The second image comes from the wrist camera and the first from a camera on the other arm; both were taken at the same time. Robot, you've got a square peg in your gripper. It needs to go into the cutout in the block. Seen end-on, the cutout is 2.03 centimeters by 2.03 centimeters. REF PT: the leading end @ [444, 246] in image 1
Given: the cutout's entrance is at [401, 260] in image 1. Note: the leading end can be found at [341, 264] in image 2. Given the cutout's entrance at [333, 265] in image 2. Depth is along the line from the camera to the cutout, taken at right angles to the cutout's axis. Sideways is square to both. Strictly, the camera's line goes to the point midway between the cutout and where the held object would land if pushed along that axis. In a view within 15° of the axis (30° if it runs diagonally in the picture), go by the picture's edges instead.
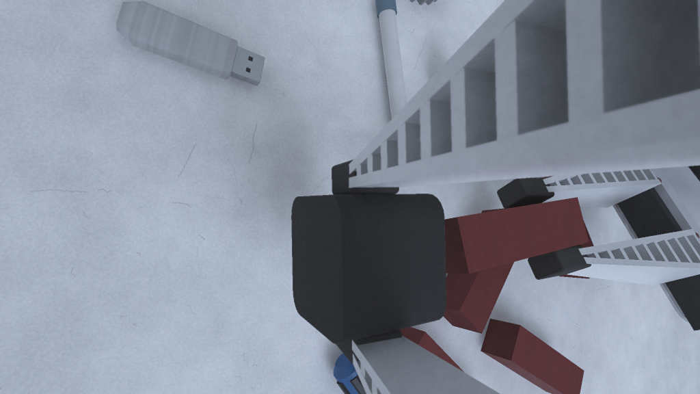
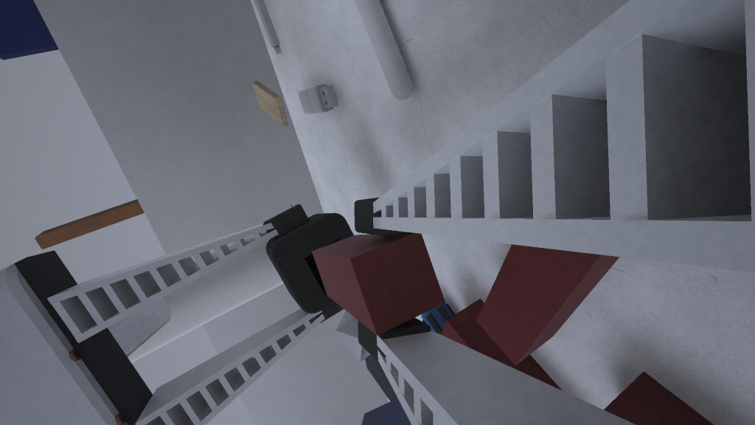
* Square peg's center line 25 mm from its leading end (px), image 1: [492, 236]
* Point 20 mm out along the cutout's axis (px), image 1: [445, 255]
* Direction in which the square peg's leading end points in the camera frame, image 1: [-0.89, 0.10, -0.44]
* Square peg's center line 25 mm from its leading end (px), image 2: [355, 269]
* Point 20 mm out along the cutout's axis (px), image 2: [345, 271]
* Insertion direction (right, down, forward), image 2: [-0.36, 0.01, 0.93]
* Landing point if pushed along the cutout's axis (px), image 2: [330, 260]
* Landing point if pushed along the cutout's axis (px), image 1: [401, 251]
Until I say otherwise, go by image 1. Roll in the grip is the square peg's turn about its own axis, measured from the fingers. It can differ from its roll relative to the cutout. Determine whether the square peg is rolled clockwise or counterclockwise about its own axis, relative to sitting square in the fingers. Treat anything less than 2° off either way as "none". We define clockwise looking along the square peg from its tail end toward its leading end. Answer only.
Counterclockwise
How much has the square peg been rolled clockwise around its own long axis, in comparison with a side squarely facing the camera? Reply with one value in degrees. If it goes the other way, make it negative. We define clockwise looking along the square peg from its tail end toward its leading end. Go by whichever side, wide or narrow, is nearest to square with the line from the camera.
-5
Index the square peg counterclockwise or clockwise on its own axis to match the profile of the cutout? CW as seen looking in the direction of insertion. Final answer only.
Counterclockwise
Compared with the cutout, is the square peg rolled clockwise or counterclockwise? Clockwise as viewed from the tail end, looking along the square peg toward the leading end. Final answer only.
Clockwise
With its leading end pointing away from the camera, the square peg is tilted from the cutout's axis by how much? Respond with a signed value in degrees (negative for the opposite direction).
3
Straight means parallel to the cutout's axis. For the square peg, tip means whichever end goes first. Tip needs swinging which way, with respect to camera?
Toward the camera.
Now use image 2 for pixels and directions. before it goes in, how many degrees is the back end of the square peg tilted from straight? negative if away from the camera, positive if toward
+5°
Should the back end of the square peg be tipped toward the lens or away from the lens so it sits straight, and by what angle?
Away from the lens, 5°
